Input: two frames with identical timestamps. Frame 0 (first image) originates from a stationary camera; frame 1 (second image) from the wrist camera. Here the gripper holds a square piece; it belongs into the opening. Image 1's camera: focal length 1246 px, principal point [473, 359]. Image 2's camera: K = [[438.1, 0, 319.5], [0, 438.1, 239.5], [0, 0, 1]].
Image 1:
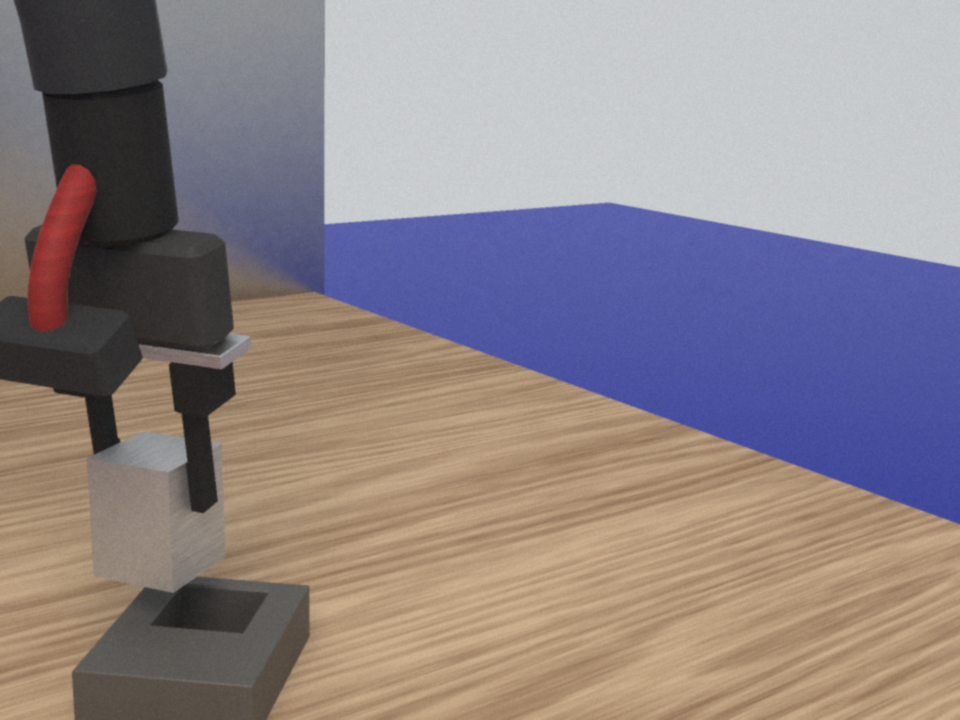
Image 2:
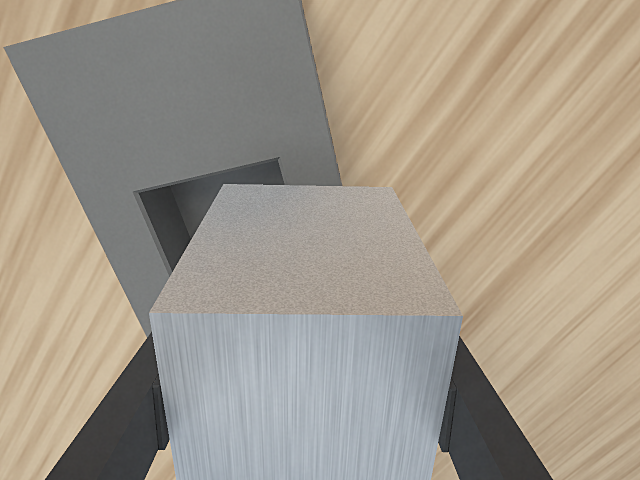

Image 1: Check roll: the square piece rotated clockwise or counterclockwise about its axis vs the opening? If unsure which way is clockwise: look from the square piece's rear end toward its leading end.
clockwise

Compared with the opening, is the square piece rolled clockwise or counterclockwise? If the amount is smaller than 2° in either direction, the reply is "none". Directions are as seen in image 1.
clockwise

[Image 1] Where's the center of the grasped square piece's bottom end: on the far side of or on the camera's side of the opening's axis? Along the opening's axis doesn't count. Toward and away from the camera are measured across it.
far side

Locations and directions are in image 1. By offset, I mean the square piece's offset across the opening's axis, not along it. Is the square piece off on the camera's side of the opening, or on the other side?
the other side

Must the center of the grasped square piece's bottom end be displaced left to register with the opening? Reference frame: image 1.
no
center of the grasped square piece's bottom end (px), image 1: [160, 566]
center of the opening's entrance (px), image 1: [210, 607]
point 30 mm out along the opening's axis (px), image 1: [209, 544]
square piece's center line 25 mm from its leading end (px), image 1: [158, 513]
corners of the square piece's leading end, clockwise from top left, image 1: [93, 576], [149, 542], [225, 556], [173, 592]
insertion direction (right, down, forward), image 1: [-0.03, 0.97, 0.26]
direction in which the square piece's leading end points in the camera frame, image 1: [-0.02, 0.97, 0.25]
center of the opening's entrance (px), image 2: [229, 242]
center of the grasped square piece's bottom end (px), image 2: [307, 260]
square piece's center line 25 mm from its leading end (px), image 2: [306, 315]
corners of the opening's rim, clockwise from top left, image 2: [137, 194], [277, 161], [312, 286], [188, 312]
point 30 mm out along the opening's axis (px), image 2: [207, 297]
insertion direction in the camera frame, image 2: [-0.01, -0.42, 0.91]
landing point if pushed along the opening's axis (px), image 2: [307, 234]
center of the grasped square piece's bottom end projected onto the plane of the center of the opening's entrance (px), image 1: [162, 600]

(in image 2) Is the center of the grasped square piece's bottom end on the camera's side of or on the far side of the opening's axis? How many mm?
8.1 mm to the camera's side

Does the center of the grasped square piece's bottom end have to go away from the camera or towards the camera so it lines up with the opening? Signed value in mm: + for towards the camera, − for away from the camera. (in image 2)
-8.1
